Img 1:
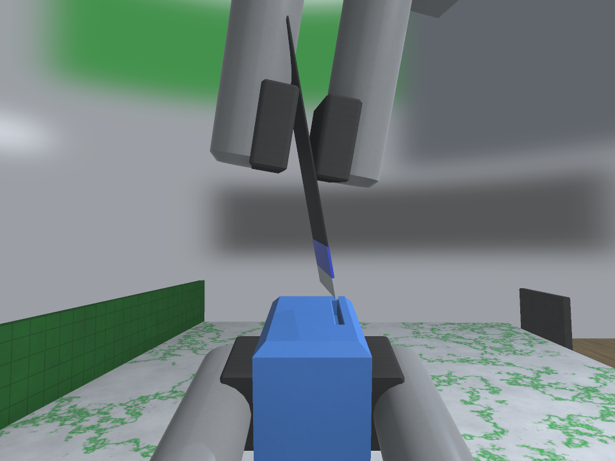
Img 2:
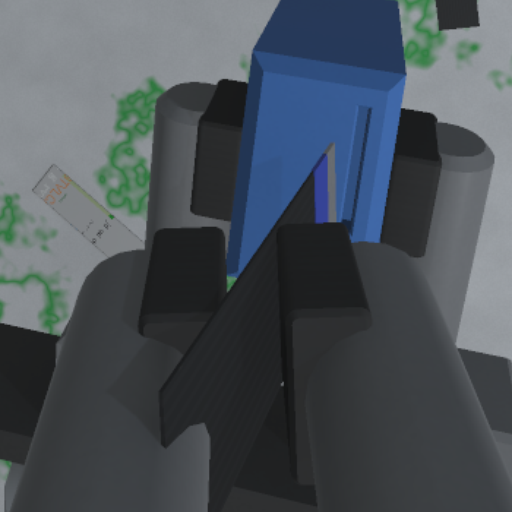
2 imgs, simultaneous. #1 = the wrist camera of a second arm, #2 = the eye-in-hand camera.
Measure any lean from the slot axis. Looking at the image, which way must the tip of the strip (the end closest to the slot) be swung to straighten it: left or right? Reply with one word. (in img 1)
left
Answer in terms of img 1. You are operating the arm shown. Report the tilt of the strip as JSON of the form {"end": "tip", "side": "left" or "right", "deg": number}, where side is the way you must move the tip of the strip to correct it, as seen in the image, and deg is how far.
{"end": "tip", "side": "left", "deg": 10}
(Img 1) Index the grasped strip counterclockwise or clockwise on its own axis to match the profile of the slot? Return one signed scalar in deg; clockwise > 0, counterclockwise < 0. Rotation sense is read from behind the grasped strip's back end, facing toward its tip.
9
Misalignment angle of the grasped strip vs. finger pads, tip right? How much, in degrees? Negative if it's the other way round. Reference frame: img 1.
19
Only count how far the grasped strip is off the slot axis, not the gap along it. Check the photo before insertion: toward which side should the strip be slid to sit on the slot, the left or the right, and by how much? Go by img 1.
The right, 1.8 mm
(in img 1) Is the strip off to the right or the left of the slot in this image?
The left
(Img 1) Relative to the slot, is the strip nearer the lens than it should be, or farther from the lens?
Nearer
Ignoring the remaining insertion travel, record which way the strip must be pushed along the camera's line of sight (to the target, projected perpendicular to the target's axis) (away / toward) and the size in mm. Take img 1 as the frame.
Away, 2.8 mm
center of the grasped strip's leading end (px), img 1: [328, 289]
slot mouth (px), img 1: [336, 310]
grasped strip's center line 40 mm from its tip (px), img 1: [294, 95]
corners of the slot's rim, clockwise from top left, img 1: [331, 299], [337, 299], [343, 324], [336, 324]
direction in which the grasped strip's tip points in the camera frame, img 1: [0.17, 0.98, 0.09]
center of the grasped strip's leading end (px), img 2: [333, 206]
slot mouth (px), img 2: [354, 171]
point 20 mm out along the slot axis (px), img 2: [349, 245]
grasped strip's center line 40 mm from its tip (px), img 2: [223, 401]
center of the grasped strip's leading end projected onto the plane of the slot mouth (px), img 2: [336, 188]
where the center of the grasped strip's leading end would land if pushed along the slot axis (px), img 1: [328, 314]
